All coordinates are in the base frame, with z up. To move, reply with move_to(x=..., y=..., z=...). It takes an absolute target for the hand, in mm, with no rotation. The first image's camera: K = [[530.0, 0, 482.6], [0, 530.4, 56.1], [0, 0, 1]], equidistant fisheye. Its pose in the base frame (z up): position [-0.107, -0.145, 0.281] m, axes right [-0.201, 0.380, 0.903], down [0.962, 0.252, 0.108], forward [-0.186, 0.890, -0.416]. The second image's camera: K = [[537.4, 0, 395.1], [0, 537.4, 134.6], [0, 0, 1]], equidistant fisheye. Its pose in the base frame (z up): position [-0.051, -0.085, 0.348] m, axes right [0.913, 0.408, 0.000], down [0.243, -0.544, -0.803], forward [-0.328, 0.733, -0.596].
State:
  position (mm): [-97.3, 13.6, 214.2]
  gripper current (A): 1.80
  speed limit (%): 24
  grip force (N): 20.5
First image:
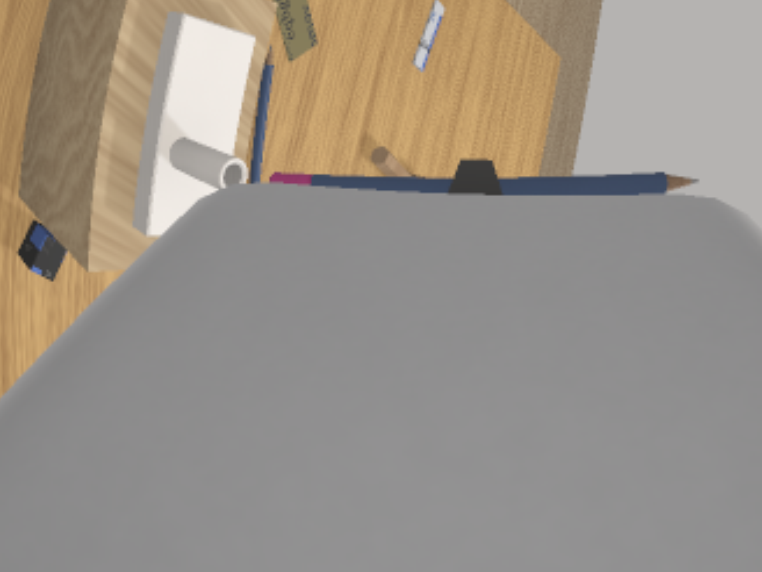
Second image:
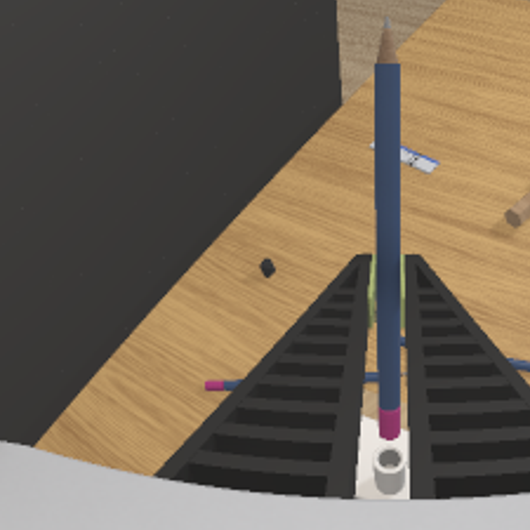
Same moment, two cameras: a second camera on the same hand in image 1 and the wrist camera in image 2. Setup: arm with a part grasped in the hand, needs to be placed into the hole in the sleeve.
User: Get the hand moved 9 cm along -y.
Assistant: move_to(x=-97.3, y=-76.4, z=214.2)

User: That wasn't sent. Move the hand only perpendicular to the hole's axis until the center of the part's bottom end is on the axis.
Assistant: move_to(x=-95.7, y=9.6, z=214.2)
